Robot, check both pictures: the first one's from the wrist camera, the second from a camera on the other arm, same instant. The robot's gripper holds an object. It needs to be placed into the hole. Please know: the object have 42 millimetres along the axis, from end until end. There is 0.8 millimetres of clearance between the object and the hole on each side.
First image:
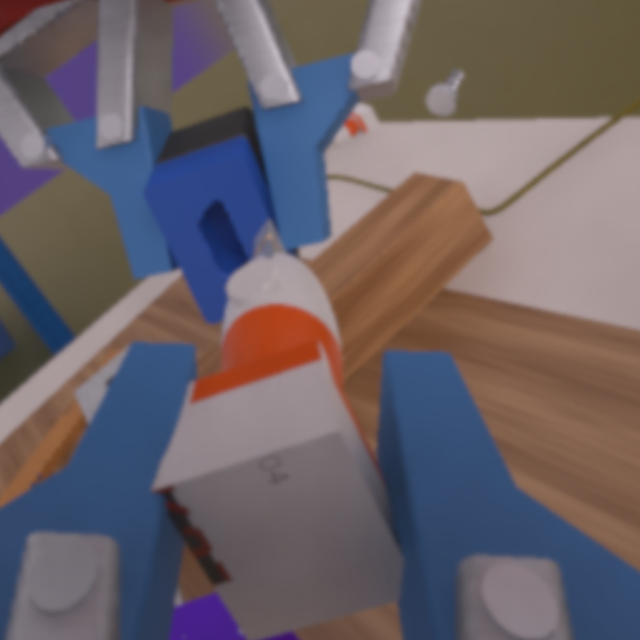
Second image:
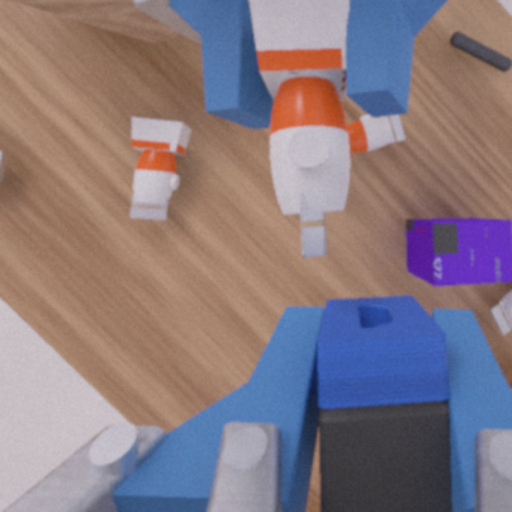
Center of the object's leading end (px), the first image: [277, 260]
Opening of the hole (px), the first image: [224, 244]
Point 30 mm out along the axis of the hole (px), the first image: [202, 384]
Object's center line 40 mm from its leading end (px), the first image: [289, 524]
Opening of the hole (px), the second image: [374, 314]
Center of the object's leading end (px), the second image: [315, 253]
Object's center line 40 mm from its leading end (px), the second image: [304, 32]
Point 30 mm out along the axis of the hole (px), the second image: [368, 139]
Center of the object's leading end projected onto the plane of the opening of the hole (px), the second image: [316, 318]
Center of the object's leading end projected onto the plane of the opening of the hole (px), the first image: [277, 222]
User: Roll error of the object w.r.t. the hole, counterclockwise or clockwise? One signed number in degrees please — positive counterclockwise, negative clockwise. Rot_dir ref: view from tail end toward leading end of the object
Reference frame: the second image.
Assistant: 2.1
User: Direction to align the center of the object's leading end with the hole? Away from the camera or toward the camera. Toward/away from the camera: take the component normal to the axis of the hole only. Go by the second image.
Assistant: Away
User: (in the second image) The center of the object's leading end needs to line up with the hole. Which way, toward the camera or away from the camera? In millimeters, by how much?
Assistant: Away, 0.9 mm
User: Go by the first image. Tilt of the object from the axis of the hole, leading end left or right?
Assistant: Left
